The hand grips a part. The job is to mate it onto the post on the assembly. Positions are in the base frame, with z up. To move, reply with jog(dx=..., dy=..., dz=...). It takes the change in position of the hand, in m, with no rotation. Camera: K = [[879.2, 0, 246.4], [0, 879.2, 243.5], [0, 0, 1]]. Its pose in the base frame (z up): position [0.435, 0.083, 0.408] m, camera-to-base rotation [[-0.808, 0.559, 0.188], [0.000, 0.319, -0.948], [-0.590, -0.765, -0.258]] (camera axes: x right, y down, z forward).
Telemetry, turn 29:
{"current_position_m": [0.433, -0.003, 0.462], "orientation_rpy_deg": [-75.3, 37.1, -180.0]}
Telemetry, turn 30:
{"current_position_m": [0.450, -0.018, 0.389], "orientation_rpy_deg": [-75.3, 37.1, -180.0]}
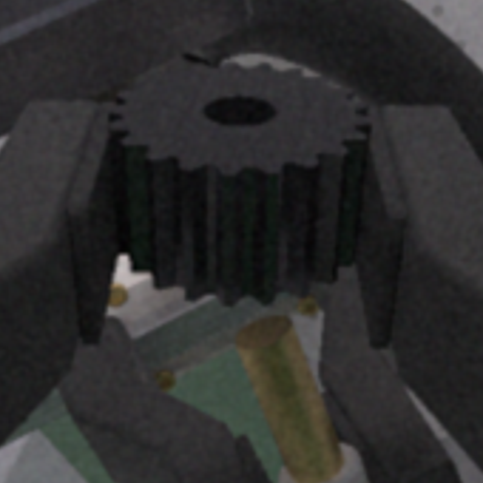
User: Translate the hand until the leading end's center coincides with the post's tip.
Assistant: jog(dx=0.005, dy=-0.001, dz=-0.012)
